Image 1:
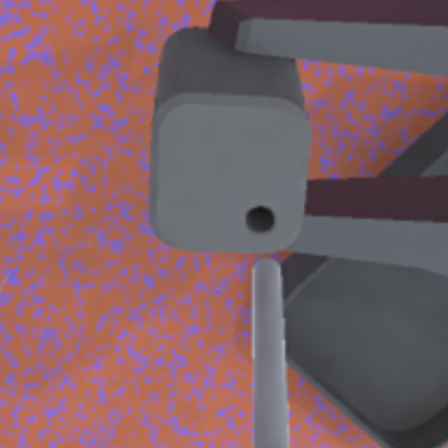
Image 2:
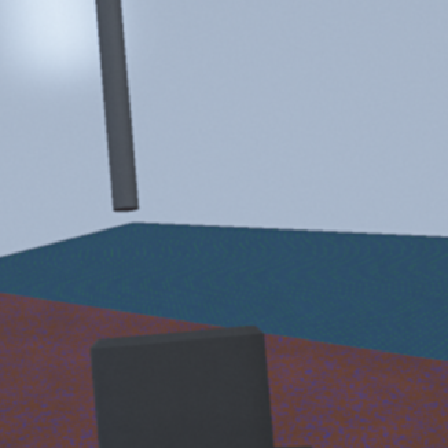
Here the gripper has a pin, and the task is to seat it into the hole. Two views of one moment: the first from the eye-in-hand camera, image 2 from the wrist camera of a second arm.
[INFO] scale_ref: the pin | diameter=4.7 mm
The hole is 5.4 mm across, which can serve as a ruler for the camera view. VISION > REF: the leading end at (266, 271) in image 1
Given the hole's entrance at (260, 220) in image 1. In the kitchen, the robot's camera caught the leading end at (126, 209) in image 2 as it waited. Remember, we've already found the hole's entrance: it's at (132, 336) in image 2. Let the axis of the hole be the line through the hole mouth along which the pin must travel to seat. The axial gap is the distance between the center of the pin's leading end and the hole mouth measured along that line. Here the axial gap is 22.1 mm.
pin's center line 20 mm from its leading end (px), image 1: (268, 330)
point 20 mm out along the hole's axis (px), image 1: (264, 270)
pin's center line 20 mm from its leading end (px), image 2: (116, 96)
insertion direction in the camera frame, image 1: [-0.06, -0.45, 0.89]

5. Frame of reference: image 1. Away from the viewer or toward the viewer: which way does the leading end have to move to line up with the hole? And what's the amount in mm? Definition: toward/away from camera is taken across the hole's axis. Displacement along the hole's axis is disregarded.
0.8 mm away

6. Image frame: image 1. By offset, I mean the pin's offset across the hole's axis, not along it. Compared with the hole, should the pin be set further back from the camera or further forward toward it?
Further back
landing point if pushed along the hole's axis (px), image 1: (261, 216)
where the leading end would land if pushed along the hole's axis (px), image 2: (137, 335)

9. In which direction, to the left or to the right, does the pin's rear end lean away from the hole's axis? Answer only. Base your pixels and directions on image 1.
left

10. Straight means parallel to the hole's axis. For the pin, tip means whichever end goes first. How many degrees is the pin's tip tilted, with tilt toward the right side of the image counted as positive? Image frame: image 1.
2°
